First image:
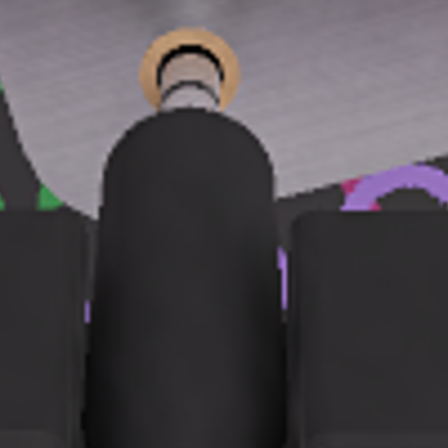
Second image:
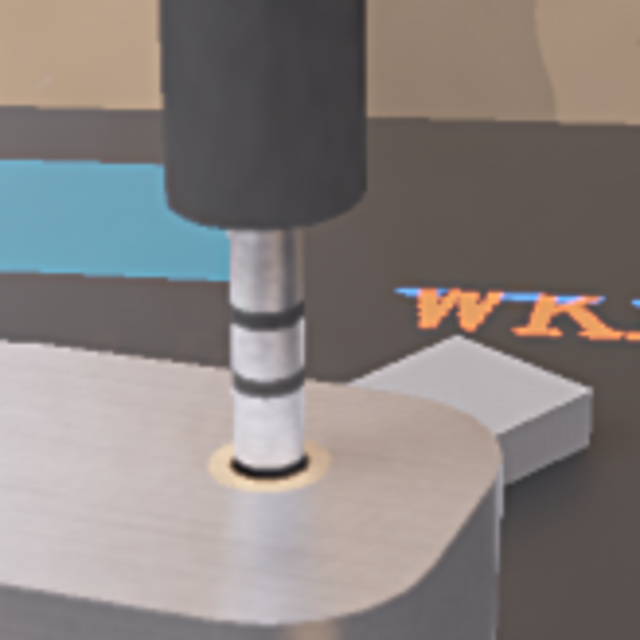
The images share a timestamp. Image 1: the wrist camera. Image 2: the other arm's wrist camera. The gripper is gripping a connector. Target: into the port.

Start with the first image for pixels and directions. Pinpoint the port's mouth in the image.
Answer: [189, 75]
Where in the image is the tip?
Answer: [190, 77]
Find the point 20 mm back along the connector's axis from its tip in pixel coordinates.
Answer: [187, 242]
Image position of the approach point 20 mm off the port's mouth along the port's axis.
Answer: [188, 240]
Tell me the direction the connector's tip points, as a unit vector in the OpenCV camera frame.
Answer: [-0.01, -0.24, 0.97]
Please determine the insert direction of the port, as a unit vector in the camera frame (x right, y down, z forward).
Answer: [-0.01, -0.24, 0.97]
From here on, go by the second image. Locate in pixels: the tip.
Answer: [269, 460]
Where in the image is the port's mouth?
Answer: [269, 463]
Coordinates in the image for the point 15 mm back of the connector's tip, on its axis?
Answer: [264, 171]
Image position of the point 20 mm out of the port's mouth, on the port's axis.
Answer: [262, 69]
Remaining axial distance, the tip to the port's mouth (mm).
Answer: 0.2 mm
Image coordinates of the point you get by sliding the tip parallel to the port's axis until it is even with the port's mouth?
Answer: [269, 463]
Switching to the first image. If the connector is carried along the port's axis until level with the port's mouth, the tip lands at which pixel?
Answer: [190, 75]
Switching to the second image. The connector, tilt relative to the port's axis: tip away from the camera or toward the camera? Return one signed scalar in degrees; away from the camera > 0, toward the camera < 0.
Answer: 0
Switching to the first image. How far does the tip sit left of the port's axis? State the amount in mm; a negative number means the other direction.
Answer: 0.0
